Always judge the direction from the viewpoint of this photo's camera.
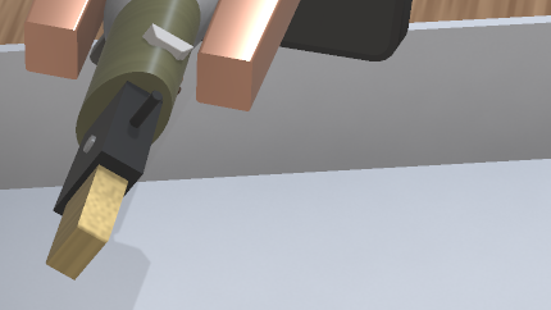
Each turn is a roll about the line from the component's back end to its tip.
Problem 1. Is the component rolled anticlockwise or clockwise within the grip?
clockwise
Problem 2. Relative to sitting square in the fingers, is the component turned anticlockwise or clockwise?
clockwise
